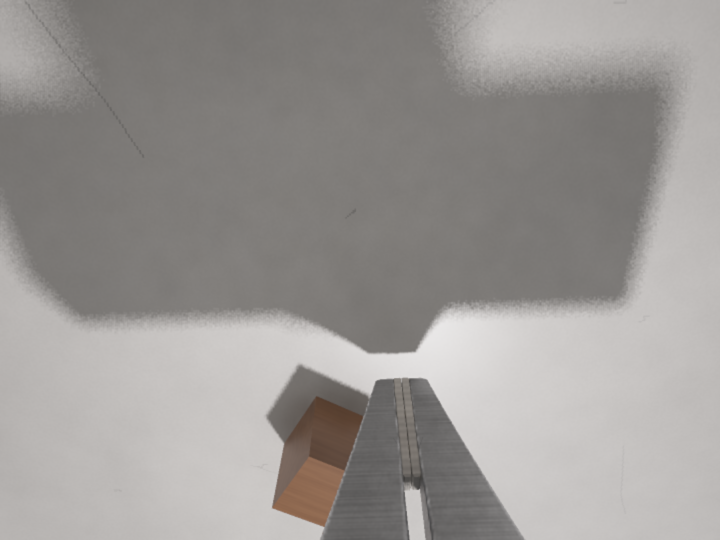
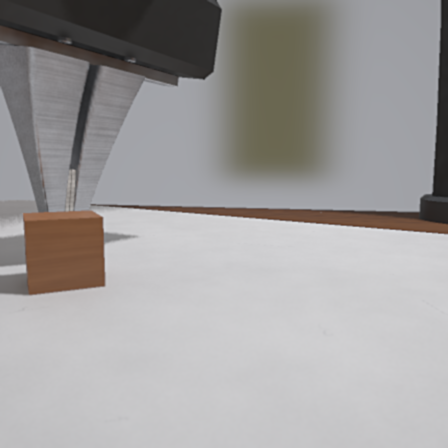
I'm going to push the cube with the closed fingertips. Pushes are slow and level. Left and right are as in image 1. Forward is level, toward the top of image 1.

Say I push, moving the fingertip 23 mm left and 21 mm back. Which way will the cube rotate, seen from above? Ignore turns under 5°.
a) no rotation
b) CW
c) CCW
c

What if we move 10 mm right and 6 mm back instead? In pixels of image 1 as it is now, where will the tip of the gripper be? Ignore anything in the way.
[431, 398]

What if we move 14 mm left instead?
[355, 384]
